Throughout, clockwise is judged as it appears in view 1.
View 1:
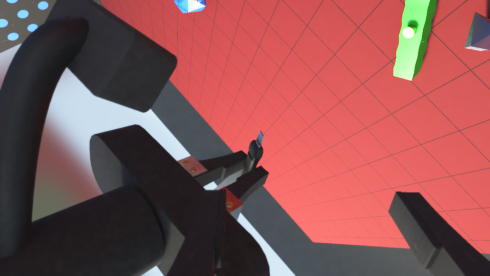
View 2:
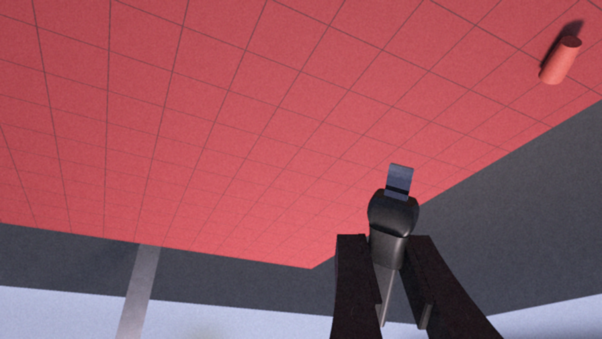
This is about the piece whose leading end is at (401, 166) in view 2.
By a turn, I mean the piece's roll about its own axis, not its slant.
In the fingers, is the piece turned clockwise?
Yes
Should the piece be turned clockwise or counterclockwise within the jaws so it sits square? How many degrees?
Counterclockwise, 29°
